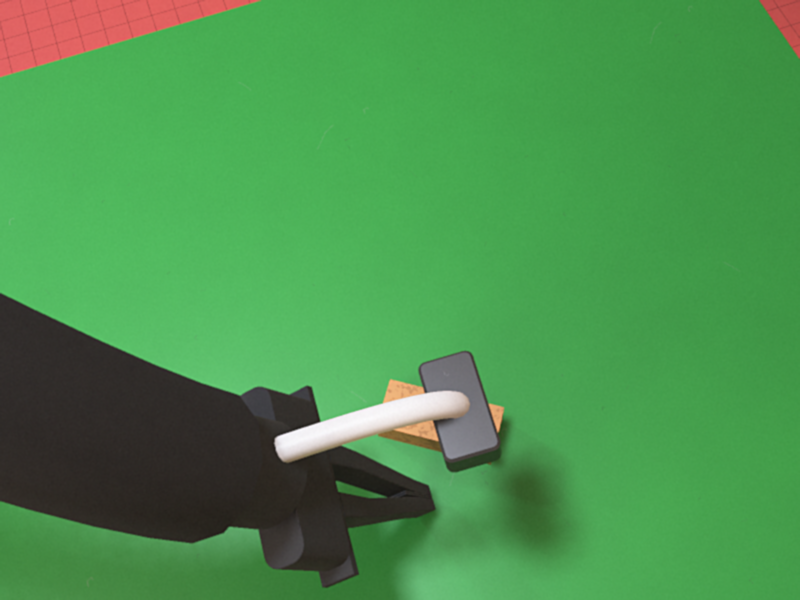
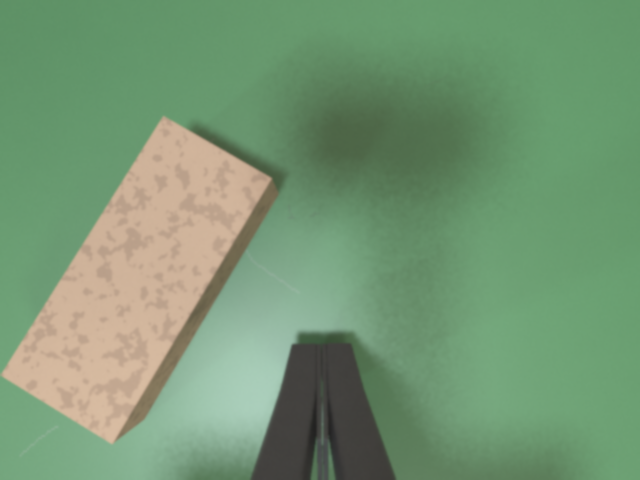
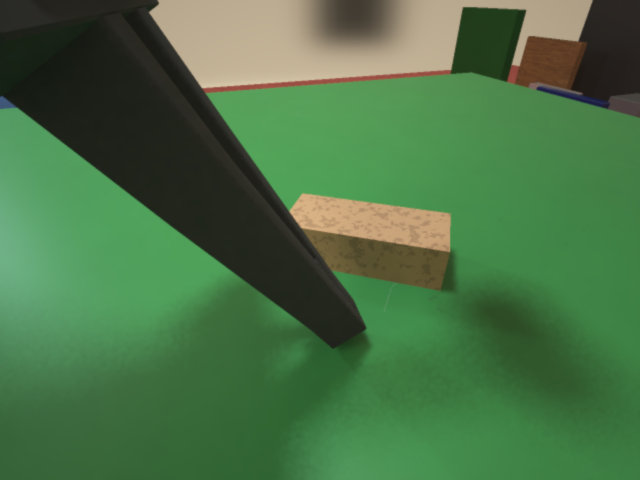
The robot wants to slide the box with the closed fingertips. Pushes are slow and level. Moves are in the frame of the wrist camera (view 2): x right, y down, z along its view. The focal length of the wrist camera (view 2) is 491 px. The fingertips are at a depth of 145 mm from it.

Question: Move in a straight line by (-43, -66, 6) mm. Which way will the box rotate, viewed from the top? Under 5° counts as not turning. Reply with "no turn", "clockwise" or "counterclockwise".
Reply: counterclockwise

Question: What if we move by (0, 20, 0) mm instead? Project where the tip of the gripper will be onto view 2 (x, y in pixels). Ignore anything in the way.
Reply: (321, 432)

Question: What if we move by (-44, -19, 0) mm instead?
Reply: (173, 300)
